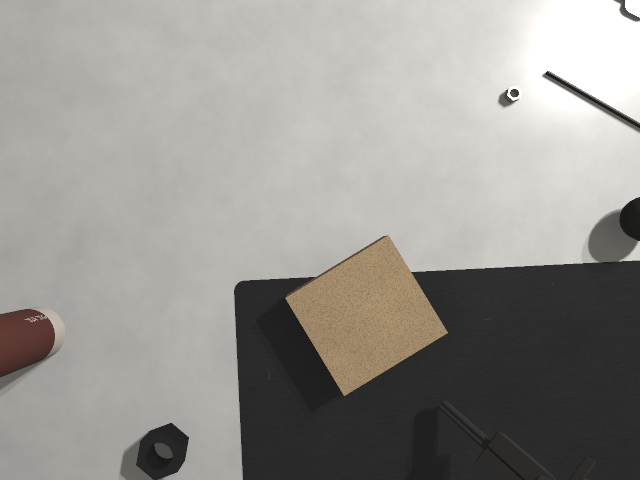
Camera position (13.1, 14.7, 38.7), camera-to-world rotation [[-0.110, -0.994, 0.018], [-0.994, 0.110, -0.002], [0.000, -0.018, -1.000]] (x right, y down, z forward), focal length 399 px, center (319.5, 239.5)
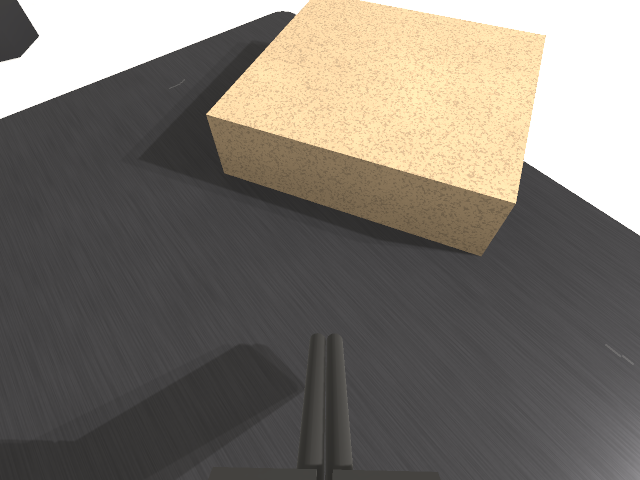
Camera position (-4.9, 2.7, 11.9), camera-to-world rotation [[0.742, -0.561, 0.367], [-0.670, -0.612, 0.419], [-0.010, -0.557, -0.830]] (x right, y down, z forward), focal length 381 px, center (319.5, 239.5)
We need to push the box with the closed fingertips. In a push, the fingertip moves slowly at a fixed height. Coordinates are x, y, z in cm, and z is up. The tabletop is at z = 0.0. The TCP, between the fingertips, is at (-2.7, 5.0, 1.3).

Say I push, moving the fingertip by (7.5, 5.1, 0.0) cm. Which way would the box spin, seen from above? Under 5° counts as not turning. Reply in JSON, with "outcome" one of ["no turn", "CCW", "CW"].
{"outcome": "no turn"}

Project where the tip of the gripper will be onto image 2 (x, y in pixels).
(378, 141)

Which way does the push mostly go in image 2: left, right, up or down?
up

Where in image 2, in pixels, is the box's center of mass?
(386, 103)

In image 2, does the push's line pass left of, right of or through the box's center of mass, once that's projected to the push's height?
Through it
